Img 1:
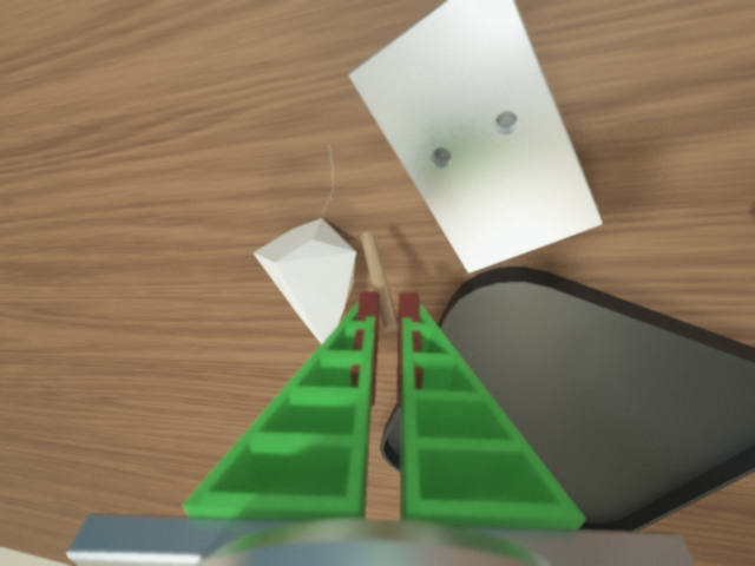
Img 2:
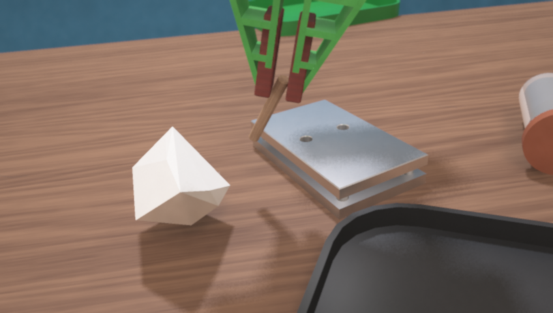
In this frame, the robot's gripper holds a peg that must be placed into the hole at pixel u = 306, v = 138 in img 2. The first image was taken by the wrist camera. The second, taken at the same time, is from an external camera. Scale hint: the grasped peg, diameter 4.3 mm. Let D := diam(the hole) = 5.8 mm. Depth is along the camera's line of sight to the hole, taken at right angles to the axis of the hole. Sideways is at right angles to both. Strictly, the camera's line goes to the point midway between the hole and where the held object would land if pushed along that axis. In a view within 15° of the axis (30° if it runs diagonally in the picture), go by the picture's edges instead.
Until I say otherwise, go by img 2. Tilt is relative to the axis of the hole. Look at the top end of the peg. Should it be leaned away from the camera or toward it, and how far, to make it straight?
Away from the camera, 24 degrees
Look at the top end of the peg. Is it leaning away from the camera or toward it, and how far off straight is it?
Toward the camera, 24 degrees
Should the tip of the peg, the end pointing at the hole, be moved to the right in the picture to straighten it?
Yes
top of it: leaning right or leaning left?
right
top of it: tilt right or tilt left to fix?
left
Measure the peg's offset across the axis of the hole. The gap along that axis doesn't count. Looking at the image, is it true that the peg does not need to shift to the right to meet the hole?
No
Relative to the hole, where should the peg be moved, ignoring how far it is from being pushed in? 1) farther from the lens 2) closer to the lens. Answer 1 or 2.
1
